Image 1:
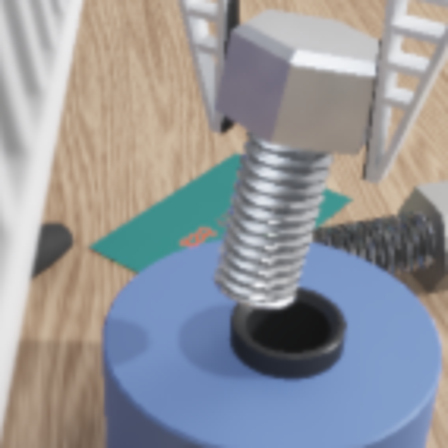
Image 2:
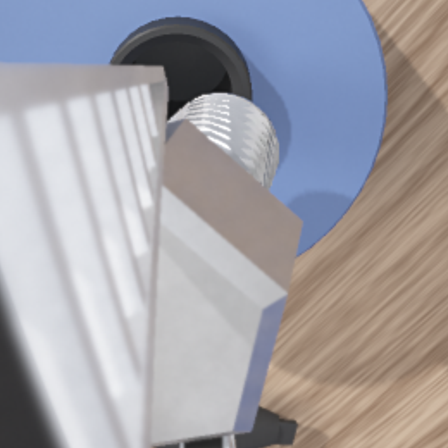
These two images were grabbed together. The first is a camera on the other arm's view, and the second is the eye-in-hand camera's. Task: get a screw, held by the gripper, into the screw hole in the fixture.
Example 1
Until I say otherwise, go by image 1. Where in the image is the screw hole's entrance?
(288, 319)
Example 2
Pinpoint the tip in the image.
(253, 287)
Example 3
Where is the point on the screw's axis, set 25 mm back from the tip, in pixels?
(278, 190)
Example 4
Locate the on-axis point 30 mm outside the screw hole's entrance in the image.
(298, 214)
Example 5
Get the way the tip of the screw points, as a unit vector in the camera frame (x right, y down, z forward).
[-0.21, 0.88, 0.44]
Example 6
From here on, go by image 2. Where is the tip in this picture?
(223, 146)
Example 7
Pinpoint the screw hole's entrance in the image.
(176, 98)
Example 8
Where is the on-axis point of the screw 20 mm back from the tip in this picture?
(198, 189)
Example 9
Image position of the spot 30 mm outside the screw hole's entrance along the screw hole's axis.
(169, 163)
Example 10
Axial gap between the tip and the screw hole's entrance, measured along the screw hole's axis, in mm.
11.6 mm
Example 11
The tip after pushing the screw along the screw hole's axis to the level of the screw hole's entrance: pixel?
(221, 122)
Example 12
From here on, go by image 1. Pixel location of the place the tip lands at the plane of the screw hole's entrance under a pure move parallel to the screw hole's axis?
(251, 326)
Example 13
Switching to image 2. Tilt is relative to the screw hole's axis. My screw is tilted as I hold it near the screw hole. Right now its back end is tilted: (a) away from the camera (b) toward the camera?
b
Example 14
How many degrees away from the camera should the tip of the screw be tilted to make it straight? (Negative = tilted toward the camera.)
-3°
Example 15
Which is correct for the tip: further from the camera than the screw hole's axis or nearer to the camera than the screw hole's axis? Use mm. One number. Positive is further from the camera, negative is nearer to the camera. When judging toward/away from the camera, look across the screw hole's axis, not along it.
+4.5
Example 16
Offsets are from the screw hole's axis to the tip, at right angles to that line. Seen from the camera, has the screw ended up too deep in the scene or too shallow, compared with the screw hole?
Too deep
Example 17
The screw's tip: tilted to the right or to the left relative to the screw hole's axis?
right
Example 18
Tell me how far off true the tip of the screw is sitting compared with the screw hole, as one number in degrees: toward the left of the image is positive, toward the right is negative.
-12°
